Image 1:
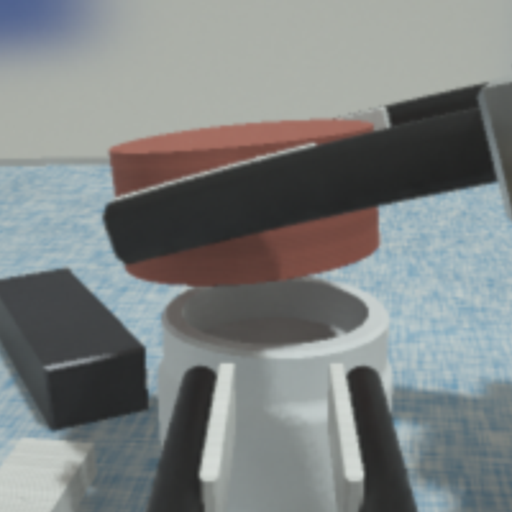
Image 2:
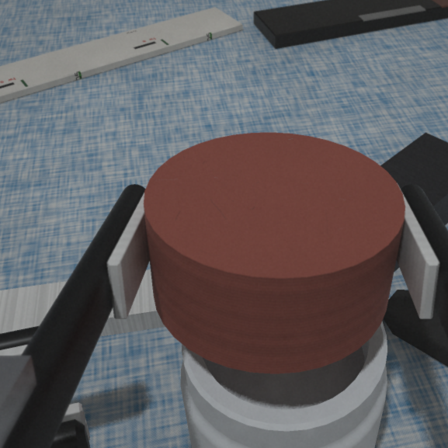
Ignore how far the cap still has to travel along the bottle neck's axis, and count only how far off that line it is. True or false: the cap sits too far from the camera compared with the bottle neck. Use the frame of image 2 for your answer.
True
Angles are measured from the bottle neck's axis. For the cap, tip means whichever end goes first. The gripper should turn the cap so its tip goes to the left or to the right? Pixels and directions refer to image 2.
So the tip goes to the right.
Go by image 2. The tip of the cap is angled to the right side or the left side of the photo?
It is angled to the left side.
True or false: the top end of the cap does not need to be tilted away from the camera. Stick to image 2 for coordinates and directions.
True
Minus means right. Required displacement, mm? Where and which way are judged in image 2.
-3.0 mm
